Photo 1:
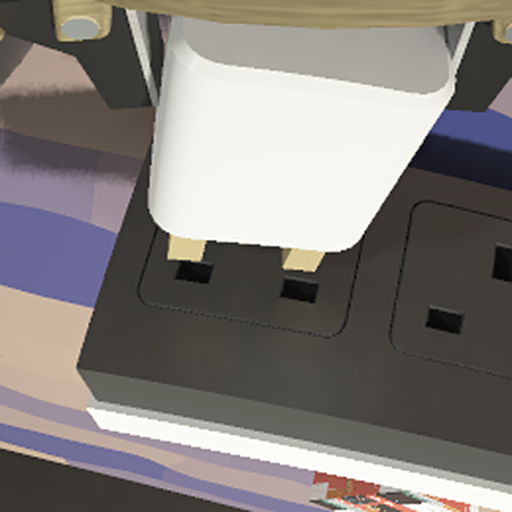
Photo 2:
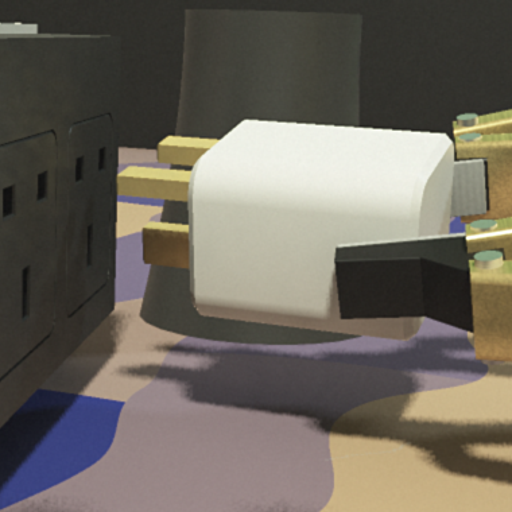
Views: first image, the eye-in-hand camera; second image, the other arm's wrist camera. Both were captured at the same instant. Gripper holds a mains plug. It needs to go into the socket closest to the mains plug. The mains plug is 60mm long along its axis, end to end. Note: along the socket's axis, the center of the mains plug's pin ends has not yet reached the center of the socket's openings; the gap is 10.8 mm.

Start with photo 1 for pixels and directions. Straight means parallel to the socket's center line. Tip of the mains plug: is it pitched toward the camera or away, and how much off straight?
Away, 2.6°
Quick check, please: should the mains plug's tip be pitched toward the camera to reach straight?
Yes
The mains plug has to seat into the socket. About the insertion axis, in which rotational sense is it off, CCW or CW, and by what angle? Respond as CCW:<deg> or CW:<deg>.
CCW:11.9
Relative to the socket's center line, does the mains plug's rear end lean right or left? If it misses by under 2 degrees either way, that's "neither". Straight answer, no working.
right
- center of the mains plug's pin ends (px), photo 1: (242, 214)
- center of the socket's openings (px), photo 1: (256, 241)
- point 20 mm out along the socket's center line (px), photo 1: (253, 187)
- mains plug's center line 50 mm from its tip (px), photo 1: (301, 46)
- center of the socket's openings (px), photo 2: (90, 210)
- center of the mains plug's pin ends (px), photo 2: (143, 208)
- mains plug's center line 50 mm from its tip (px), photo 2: (381, 231)
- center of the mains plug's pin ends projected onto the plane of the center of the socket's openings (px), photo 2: (93, 205)
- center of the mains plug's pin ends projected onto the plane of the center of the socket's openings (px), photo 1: (244, 242)
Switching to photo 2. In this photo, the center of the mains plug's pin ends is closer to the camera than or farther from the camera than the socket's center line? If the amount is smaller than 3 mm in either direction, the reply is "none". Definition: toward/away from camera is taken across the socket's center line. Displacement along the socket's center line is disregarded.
none
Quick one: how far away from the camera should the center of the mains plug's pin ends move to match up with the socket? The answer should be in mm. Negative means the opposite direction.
-2.2
